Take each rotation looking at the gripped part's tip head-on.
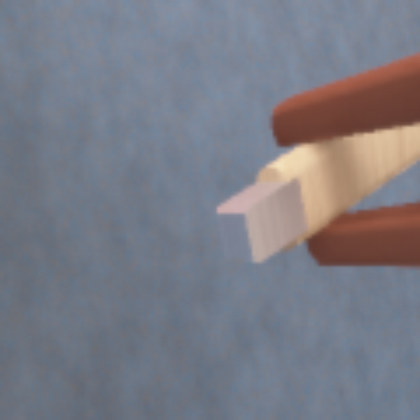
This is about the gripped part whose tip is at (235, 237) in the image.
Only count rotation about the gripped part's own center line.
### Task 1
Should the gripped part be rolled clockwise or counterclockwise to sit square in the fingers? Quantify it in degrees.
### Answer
counterclockwise, 8 degrees
